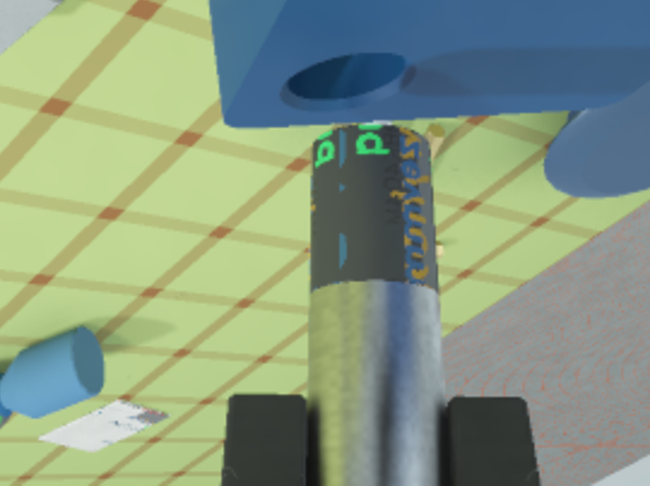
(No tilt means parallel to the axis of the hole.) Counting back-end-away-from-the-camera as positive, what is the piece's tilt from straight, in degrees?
-4.0 degrees
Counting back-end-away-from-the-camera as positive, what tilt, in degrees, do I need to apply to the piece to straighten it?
4.0 degrees
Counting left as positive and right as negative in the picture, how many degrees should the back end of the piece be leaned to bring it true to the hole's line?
-10.3°
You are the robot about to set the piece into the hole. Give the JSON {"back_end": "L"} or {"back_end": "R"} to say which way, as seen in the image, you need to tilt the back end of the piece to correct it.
{"back_end": "R"}
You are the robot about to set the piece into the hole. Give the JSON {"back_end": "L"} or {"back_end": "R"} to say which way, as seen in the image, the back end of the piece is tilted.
{"back_end": "L"}
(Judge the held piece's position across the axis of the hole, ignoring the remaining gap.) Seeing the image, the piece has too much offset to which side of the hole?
The right
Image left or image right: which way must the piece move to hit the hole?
Image left
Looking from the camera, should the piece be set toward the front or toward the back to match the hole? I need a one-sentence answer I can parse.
It should be set toward the back.
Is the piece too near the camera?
Yes
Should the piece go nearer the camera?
No
